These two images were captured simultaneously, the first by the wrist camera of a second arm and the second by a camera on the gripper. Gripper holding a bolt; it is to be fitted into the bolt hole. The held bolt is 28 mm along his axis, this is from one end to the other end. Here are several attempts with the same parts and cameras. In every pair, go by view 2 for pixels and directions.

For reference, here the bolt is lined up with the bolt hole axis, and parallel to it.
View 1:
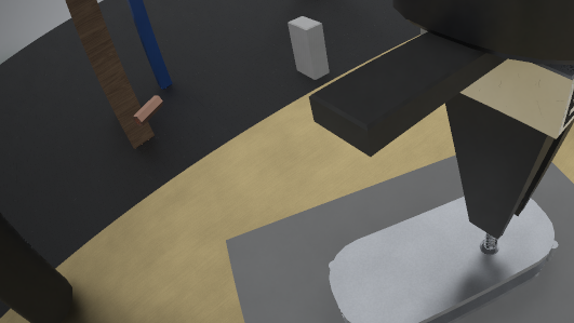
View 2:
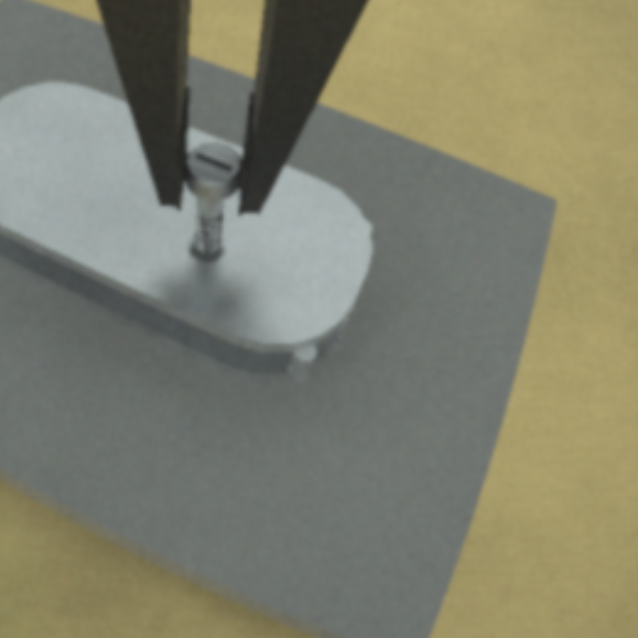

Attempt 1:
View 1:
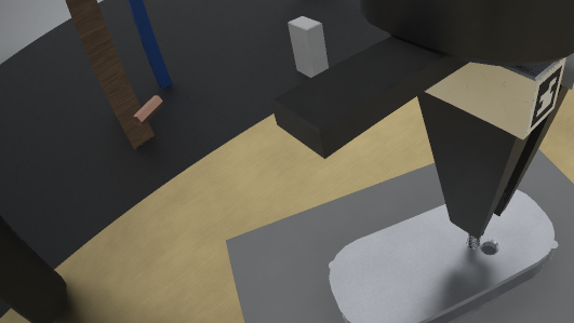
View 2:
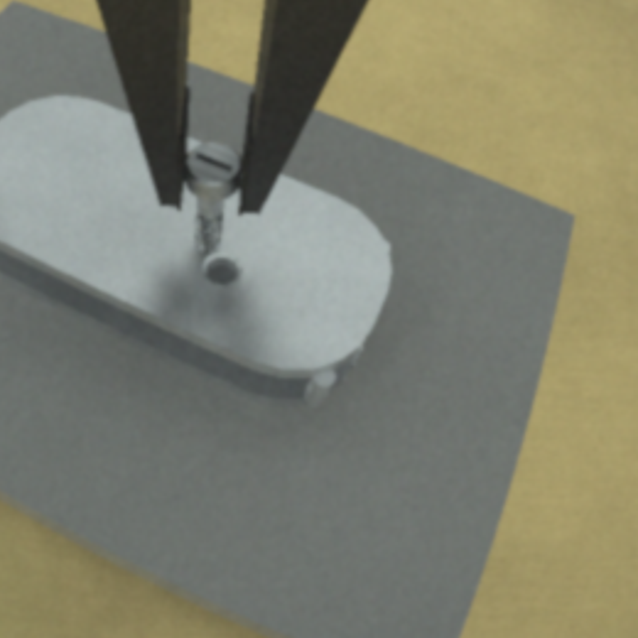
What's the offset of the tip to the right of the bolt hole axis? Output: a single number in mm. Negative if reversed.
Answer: -4.0
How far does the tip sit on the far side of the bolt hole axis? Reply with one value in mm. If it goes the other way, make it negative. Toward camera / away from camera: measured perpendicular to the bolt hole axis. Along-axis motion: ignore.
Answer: 6.4
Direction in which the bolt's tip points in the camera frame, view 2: [-0.06, 0.60, 0.79]
